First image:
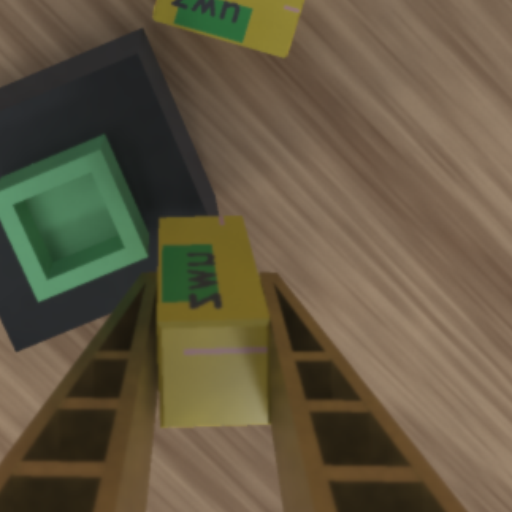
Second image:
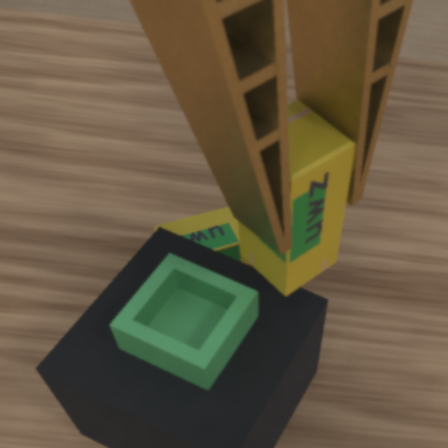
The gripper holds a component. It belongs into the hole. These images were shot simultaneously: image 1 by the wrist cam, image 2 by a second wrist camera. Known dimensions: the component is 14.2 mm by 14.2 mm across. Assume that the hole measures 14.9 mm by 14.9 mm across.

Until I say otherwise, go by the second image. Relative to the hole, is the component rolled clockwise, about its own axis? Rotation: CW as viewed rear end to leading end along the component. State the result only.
yes

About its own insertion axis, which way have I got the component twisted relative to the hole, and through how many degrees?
Clockwise, through 21 degrees.

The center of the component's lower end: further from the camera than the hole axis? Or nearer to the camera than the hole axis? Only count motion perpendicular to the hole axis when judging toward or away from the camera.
further

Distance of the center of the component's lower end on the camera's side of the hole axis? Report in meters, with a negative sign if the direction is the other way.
-0.010

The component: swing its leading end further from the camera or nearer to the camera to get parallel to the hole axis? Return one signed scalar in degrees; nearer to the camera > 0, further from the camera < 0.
0
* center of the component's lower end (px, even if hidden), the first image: (201, 254)
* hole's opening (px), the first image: (69, 226)
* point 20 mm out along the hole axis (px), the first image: (48, 290)
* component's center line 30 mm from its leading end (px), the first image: (215, 376)
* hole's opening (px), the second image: (186, 307)
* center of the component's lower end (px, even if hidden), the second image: (288, 259)
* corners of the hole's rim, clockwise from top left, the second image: (174, 268), (237, 296), (198, 350), (132, 319)
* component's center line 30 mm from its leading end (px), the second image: (294, 135)
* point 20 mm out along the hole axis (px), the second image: (171, 236)
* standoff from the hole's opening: 0.002 m
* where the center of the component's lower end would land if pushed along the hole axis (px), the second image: (288, 266)
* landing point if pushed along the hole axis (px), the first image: (200, 249)

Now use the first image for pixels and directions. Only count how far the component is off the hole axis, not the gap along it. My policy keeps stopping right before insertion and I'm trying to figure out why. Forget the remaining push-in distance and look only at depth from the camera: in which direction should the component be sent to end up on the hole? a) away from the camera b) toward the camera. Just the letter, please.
b

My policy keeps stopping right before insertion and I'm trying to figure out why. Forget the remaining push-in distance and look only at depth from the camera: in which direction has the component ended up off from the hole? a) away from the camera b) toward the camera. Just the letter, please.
a

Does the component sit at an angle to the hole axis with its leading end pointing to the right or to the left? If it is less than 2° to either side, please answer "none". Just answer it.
none
